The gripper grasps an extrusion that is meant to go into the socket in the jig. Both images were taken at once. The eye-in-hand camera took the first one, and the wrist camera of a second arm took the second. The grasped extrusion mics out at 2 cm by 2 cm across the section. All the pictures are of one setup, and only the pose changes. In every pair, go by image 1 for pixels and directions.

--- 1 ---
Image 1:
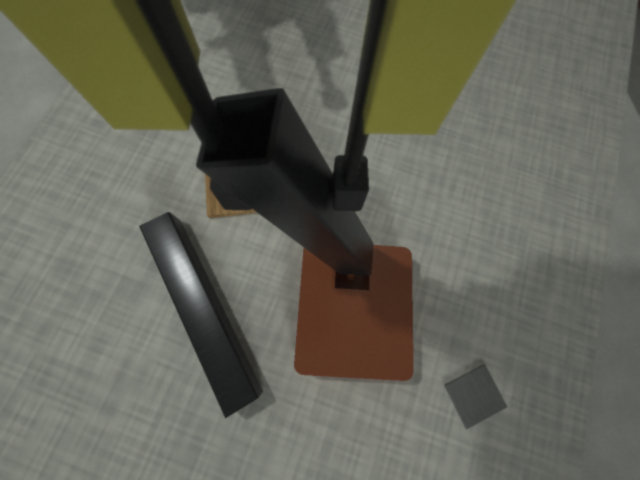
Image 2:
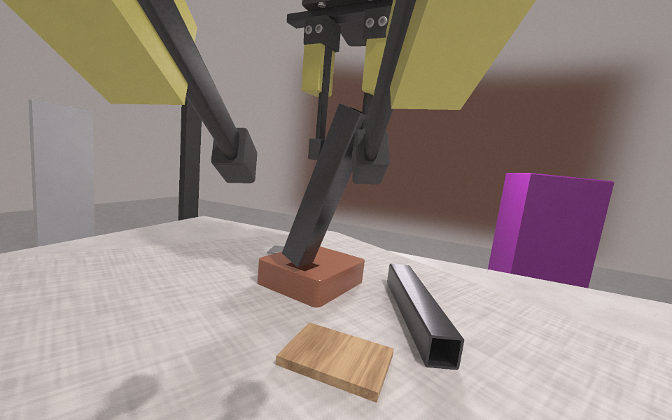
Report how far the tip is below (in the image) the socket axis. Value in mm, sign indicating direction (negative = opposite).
-7.1
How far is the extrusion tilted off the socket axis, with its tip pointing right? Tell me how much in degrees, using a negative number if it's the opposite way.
20
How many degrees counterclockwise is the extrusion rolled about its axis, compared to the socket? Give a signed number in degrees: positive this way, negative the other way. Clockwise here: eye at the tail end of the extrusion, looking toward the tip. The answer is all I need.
-3
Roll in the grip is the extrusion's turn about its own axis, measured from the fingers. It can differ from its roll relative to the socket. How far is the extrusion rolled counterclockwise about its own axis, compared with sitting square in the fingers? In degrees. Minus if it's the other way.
-8
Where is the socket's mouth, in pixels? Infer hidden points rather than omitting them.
(352, 272)
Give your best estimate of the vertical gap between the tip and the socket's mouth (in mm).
8.2 mm

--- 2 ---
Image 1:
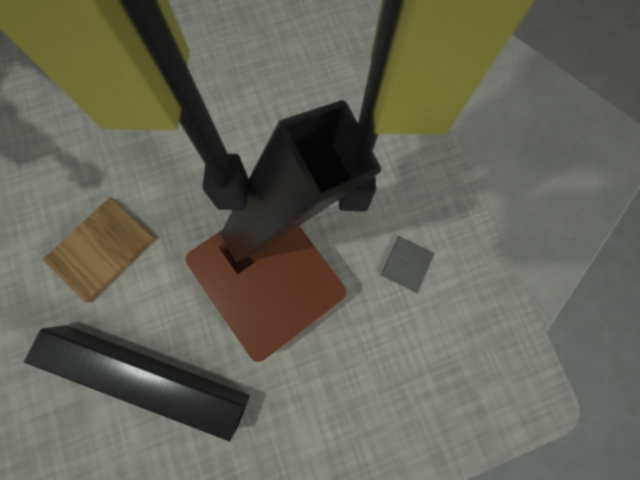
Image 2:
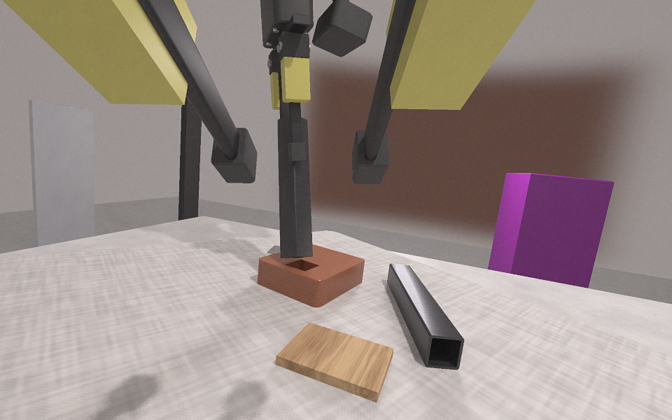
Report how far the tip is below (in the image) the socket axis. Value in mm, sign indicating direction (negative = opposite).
-5.2
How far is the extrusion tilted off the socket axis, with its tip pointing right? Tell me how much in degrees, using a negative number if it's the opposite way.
-21
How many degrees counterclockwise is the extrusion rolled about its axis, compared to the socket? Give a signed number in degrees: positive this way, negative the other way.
-6
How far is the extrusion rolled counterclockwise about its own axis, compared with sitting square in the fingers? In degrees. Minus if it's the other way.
31
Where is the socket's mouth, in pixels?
(242, 250)
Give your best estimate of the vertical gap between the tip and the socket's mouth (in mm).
6.1 mm

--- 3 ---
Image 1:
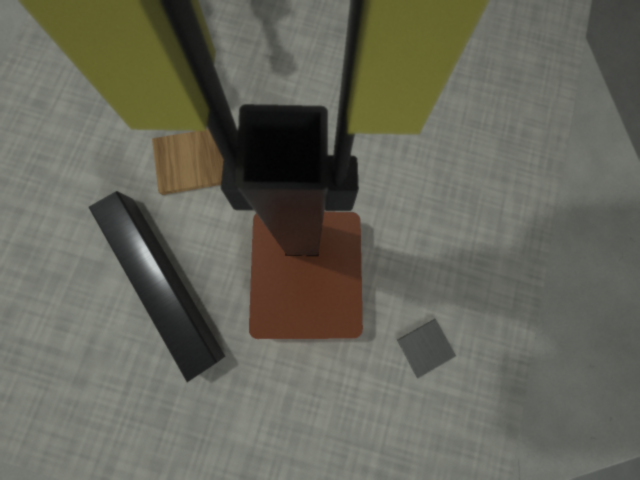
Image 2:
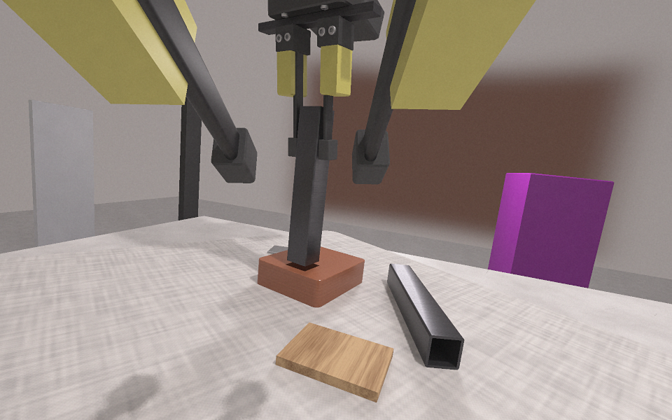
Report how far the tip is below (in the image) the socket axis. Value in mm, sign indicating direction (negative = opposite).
0.0
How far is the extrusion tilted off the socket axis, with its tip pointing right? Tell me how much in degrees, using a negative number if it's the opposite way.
0
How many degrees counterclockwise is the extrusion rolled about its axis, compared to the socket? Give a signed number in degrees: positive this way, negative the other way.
0
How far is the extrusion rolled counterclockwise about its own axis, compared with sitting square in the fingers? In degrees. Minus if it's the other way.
0
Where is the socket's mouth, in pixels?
(302, 239)
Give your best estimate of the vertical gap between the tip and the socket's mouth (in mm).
3.9 mm

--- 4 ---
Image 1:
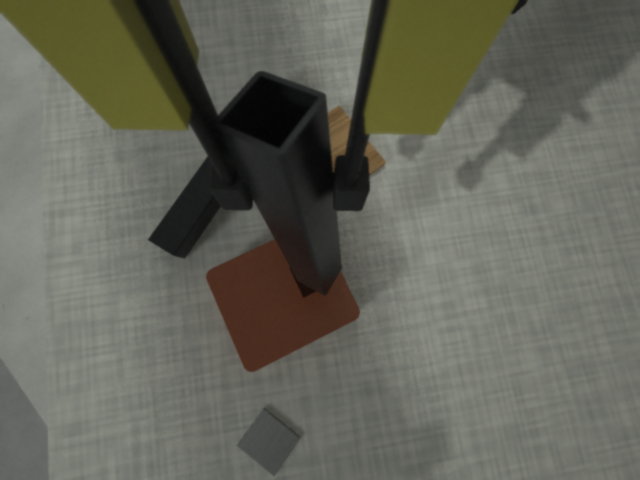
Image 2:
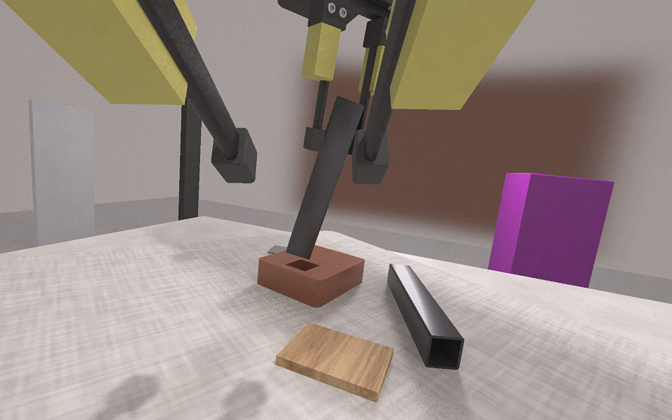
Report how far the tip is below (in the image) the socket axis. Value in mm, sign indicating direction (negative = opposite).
-0.5
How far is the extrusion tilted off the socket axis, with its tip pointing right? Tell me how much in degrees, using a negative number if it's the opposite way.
7
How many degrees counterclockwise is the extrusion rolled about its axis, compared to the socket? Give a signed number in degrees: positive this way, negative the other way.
34
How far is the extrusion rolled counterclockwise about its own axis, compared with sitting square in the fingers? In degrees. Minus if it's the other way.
-31
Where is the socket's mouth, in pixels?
(311, 275)
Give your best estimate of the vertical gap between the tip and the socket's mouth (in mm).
12.9 mm
